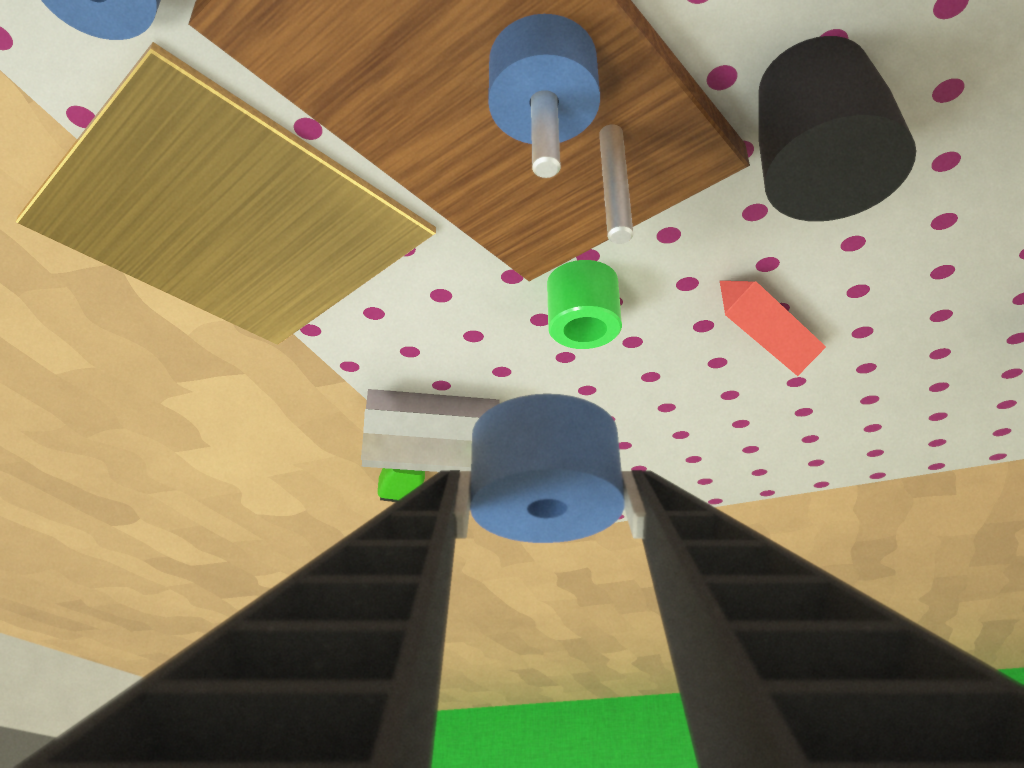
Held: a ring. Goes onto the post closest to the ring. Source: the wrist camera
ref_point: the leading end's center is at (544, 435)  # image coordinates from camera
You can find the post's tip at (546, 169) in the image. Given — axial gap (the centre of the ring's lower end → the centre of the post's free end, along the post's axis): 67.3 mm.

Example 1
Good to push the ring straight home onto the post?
No. Swing the ring's tail end 5 deg away from the camera, pivoting on its leading end. Move the ring 2.0 mm right. Then slide it straight on.
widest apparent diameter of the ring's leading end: 145 px
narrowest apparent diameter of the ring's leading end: 79 px
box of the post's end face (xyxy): [535, 161, 557, 177]
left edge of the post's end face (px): (535, 170)
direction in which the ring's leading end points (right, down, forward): [-0.01, -0.80, 0.60]
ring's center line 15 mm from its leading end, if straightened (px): (546, 511)
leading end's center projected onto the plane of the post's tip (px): (537, 170)
